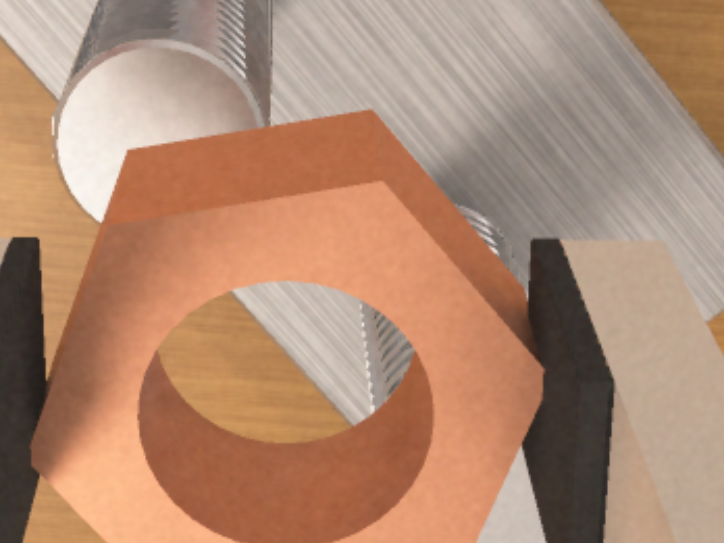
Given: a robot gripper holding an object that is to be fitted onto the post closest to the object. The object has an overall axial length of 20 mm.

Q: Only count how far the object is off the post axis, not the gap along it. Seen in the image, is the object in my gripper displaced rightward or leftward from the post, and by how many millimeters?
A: Rightward, 14.3 mm

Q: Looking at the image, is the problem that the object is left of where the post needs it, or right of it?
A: It's right of it.

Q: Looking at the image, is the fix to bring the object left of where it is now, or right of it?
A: The fix is to bring it left.

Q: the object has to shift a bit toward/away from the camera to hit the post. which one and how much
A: toward, 5.8 mm

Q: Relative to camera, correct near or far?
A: Near

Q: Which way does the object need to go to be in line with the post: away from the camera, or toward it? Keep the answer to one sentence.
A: It needs to go toward the camera.
